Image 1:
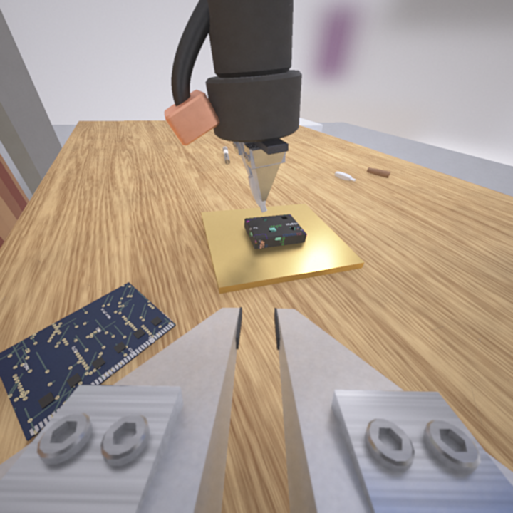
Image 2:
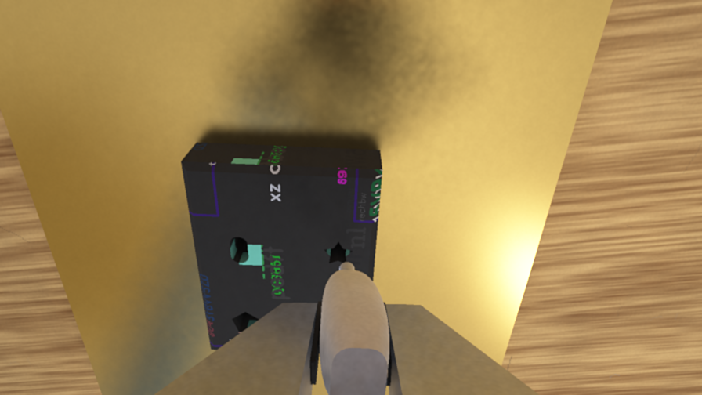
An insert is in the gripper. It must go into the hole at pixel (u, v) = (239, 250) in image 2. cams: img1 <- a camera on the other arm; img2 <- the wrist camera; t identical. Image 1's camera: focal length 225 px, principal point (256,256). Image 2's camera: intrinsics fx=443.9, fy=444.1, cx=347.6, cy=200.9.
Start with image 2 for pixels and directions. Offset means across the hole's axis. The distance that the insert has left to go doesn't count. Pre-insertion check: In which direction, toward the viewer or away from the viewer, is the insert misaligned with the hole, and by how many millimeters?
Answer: Toward the viewer, 6 mm
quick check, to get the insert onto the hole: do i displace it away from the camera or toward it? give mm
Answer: away from the camera, 6 mm
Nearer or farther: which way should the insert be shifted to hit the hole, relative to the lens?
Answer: Farther
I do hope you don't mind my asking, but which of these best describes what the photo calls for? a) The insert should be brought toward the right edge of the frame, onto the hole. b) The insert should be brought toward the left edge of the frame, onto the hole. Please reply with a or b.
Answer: b
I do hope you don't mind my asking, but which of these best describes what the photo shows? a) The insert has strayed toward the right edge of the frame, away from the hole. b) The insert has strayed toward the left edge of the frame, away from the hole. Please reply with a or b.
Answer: a
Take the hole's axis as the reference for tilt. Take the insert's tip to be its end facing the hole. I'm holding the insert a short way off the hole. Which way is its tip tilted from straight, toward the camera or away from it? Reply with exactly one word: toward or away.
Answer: away
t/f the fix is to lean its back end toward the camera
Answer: false
